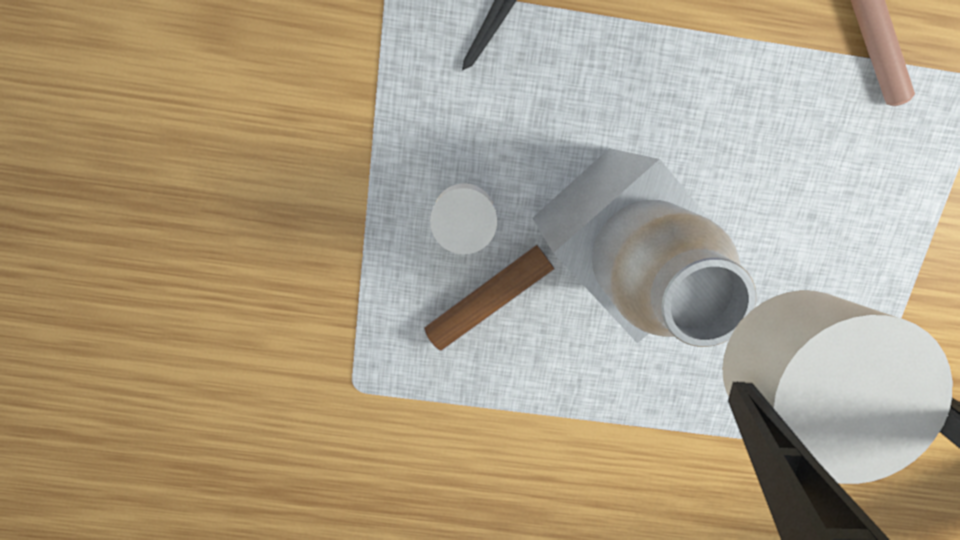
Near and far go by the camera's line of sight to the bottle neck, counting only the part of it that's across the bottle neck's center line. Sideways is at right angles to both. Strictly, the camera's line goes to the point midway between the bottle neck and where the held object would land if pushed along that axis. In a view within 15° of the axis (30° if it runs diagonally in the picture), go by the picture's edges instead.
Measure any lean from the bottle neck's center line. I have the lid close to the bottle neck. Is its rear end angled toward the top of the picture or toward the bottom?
Top
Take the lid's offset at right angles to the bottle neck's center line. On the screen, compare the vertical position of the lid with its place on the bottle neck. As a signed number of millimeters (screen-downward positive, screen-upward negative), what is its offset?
-1.5 mm
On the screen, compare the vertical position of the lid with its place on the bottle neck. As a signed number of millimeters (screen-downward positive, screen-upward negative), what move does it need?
+1.5 mm
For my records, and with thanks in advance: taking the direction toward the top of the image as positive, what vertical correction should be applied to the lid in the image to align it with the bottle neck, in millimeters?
-1.5 mm
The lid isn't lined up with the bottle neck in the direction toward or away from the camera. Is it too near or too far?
Too far
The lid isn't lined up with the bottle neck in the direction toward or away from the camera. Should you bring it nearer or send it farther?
Nearer
